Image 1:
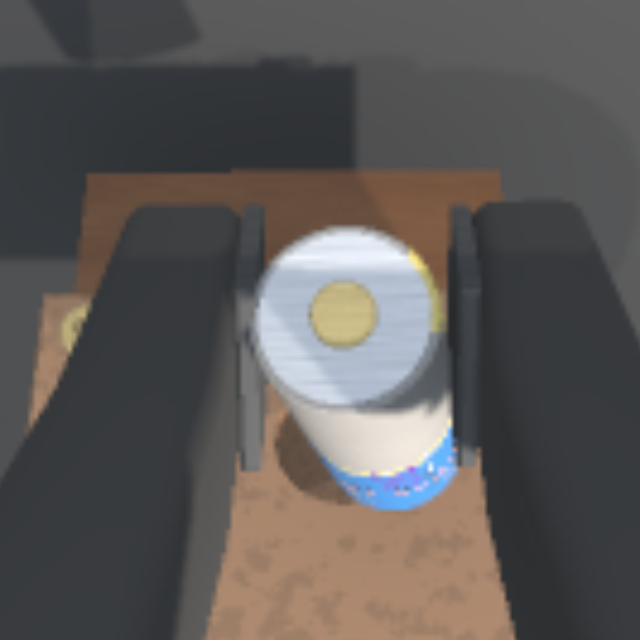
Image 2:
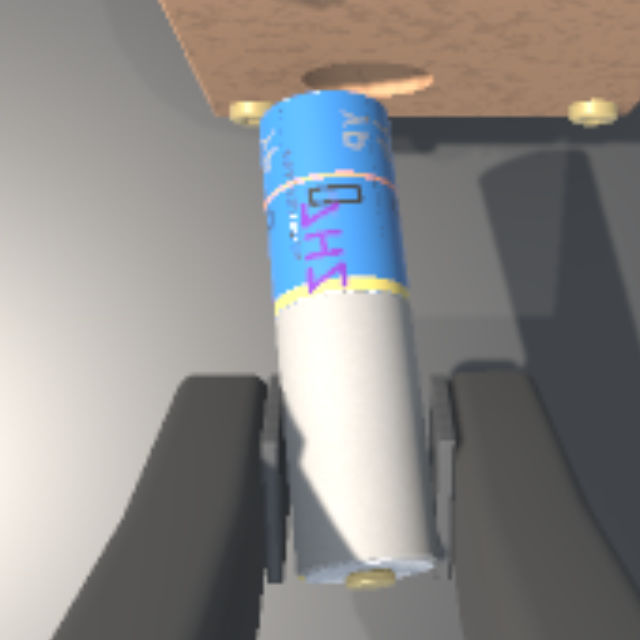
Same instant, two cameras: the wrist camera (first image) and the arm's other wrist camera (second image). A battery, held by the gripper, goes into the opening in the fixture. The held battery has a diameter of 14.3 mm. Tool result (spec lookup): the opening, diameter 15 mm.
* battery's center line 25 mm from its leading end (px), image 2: (345, 332)
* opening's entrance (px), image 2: (367, 80)
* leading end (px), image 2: (323, 120)
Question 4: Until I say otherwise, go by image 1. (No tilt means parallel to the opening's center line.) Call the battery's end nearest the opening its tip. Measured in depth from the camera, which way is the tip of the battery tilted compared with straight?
Away from the camera
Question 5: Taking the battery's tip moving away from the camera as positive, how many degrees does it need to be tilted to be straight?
-15°
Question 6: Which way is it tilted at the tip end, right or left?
right
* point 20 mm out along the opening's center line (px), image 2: (369, 255)
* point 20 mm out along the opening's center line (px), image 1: (343, 345)
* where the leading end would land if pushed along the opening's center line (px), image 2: (323, 73)
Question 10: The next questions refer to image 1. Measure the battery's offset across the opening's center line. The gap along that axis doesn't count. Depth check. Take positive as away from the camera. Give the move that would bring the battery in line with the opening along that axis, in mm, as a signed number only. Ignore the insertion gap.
+3
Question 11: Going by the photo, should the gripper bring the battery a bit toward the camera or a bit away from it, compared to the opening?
A bit away from the camera, 3 mm.
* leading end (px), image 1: (393, 440)
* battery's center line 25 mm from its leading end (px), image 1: (373, 388)
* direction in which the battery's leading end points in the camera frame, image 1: [0.06, 0.35, 0.93]
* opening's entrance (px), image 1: (345, 437)
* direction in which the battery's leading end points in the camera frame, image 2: [-0.11, -0.94, 0.32]
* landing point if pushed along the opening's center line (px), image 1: (393, 462)
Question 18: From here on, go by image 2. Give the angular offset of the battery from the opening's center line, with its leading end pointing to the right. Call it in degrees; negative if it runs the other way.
-5
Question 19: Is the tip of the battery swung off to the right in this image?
No.
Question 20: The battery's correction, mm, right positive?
5 mm
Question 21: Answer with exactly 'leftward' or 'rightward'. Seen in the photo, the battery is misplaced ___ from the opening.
leftward
